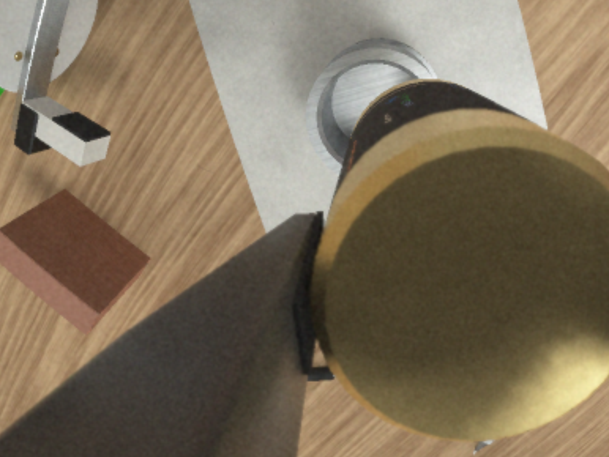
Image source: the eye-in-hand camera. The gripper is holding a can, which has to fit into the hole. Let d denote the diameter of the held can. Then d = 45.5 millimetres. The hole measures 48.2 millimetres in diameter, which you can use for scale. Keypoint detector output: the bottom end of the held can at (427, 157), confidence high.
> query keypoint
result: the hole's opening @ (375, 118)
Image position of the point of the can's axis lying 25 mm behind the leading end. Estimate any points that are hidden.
(436, 177)
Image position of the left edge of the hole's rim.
(321, 118)
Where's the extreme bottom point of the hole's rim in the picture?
(375, 171)
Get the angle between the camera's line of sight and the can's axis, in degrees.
12
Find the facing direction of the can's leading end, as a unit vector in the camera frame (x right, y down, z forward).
[0.01, -0.26, 0.97]
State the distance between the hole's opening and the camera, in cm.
25.4 cm
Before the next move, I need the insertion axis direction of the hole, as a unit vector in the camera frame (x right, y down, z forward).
[0.04, -0.30, 0.95]
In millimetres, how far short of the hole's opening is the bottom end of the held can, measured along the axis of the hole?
Unclear when looking along the axis: about 82 to 108 mm. A side view would settle it.
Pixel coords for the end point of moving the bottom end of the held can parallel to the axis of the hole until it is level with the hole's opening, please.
(416, 108)
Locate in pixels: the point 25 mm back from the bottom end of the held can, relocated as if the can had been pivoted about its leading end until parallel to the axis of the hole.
(433, 181)
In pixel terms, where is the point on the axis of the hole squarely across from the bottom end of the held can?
(364, 172)
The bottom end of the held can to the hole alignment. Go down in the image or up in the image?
Down
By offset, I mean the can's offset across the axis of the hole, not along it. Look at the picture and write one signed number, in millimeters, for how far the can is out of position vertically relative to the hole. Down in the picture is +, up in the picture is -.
-4.7 mm
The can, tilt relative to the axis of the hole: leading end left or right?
Left
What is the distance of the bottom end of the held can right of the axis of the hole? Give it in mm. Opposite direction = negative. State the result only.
18.0
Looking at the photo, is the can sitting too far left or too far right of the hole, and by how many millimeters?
Too far right, 18.0 mm
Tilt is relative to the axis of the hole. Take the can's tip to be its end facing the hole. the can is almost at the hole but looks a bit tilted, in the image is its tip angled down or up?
its tip is angled down.
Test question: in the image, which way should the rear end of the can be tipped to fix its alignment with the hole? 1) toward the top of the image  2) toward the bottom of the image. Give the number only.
2
